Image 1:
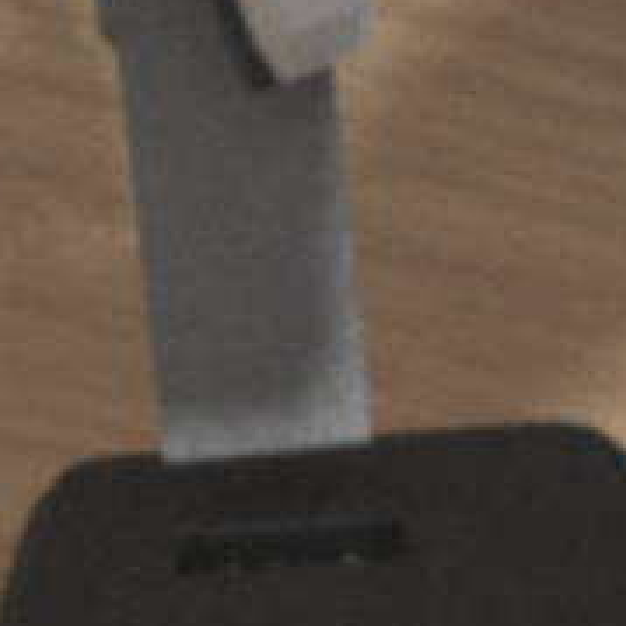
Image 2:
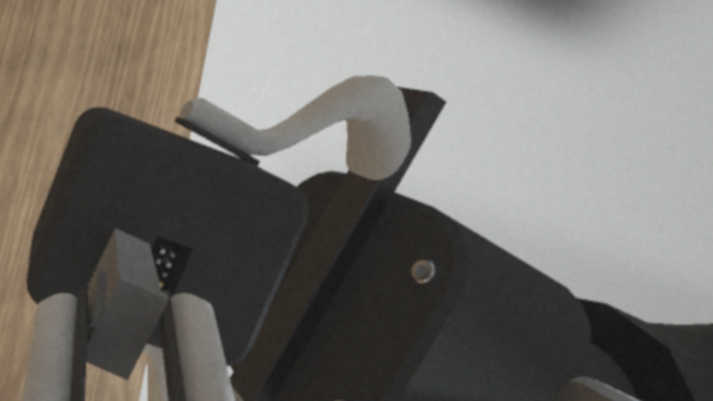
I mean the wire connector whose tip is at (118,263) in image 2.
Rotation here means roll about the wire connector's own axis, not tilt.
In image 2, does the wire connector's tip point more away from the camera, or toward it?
Away

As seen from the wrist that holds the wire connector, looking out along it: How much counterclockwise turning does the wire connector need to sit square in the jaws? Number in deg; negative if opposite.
25

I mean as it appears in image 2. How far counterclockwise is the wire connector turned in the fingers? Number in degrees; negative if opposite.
-25

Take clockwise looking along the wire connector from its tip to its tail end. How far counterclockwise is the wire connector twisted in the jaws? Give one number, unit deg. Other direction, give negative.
25

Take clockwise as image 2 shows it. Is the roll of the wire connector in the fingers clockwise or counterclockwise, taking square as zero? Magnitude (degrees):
25° clockwise
